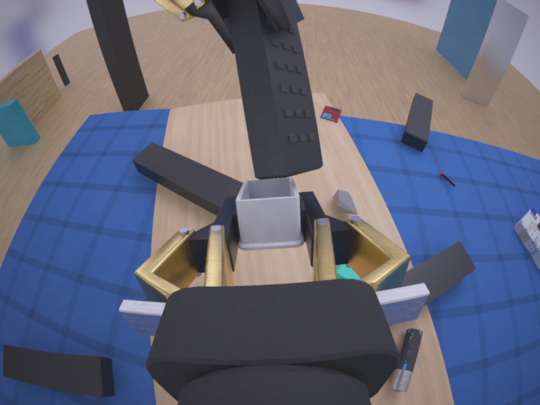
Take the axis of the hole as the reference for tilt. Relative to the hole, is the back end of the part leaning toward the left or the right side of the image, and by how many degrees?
Toward the left side, 5 degrees
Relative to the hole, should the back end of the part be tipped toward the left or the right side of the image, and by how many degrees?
Toward the right side, 5 degrees
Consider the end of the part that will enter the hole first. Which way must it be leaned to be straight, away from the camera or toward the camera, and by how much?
Away from the camera, 7°
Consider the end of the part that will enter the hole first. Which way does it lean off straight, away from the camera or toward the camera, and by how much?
Toward the camera, 7°
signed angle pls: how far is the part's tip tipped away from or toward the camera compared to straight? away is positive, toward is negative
-7°
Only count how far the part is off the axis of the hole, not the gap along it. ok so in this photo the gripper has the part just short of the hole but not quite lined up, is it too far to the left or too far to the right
too far to the right
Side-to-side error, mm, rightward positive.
12 mm
